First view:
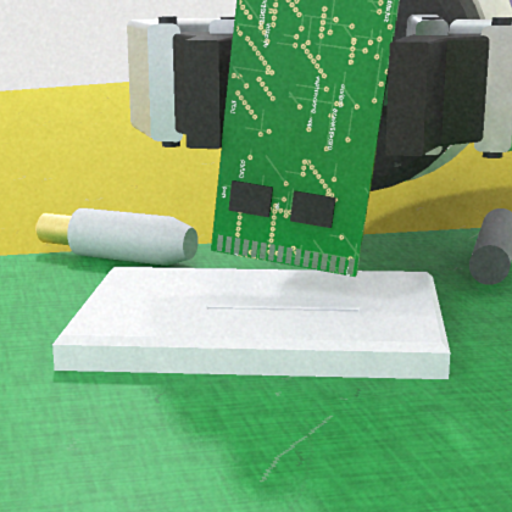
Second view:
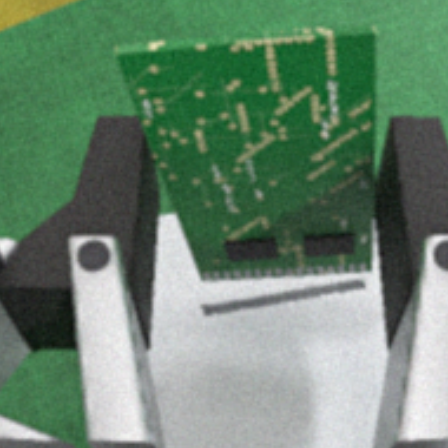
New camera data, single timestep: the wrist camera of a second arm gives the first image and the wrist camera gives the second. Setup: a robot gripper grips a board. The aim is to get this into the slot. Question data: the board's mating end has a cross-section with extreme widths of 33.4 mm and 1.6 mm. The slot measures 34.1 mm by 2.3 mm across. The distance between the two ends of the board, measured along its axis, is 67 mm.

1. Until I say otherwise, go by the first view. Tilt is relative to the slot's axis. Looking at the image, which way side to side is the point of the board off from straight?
Left

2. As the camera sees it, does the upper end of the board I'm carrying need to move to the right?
No
